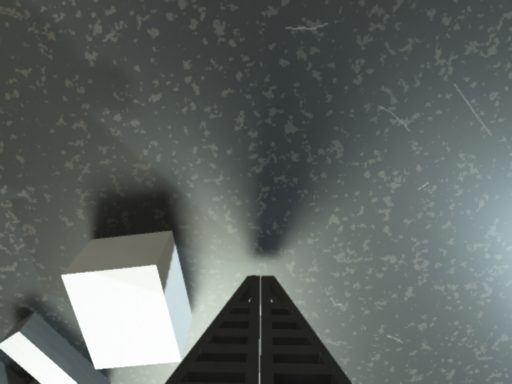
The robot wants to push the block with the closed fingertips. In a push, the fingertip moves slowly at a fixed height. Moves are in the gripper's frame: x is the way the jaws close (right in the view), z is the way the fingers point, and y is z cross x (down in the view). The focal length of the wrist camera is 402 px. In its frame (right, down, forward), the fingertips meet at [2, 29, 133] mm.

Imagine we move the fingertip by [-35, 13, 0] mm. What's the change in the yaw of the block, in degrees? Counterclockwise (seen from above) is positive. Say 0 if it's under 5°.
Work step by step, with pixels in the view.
The push goes from [260, 280] to [159, 311].
In the view, it goes mostly left.
The center of mass is at [134, 298]. Projected to the push's height, it's at [137, 291].
The push's line passes below the center of mass.
Pushing left, below the center of mass, turns it clockwise.
Answer: -29

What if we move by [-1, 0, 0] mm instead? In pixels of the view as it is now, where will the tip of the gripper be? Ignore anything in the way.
[257, 280]

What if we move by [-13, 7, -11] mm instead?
[218, 321]
